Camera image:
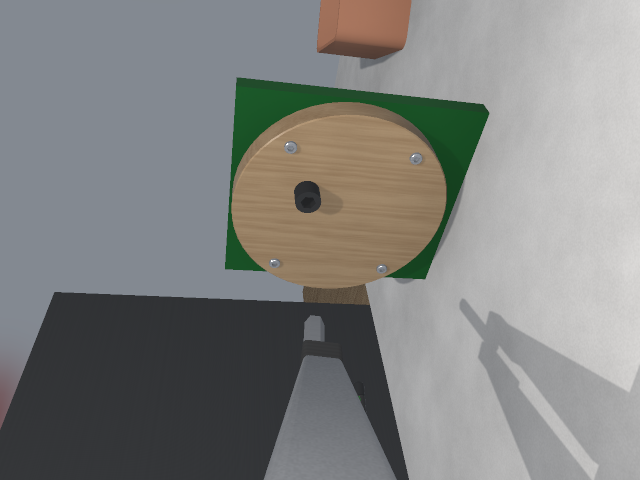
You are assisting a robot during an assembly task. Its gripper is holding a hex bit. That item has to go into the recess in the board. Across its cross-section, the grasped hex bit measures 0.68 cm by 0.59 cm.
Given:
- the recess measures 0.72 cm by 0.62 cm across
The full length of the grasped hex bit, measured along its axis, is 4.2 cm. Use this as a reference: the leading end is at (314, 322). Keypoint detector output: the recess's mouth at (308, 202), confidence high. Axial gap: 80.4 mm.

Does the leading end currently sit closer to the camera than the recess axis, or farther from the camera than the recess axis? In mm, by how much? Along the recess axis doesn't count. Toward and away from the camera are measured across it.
Closer, 9 mm

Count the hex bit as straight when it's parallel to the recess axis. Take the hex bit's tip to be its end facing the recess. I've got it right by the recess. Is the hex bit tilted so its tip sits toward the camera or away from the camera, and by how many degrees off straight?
Tip away from the camera, 22.2°

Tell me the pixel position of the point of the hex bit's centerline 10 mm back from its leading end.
(314, 337)

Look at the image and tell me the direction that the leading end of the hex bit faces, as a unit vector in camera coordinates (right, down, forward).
[0.00, -0.32, 0.95]

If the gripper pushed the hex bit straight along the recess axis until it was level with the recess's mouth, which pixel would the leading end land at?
(299, 187)
